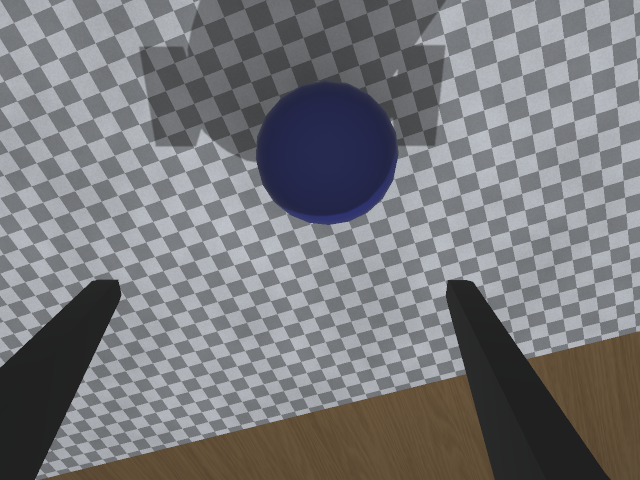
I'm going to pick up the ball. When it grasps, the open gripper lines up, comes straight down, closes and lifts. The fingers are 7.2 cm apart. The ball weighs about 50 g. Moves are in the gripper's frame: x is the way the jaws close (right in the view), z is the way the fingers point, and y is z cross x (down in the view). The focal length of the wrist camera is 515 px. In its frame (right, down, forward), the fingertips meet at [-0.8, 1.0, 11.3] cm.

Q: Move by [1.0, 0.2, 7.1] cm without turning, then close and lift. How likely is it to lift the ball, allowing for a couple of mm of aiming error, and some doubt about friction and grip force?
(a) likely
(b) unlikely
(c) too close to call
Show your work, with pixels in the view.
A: Open fingertips: [224, 175] and [435, 174]
Their height above the table: 5.2 cm
Way in: clear.
The fingers overlap it by 0.2 cm from their tips.
They meet a corner or a slope.
That's too steep for friction to hold.
Answer: b

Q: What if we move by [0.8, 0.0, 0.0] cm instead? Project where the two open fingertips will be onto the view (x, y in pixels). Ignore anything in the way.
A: [156, 286] and [484, 287]

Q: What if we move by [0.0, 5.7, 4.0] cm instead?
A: [193, 357] and [404, 358]

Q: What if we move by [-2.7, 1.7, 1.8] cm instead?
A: [56, 301] and [324, 302]

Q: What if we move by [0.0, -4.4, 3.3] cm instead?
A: [133, 52] and [439, 51]

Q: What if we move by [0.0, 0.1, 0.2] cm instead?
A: [123, 284] and [444, 284]

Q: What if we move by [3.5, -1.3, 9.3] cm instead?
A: [297, 112] and [495, 111]

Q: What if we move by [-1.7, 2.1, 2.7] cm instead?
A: [109, 292] and [360, 293]
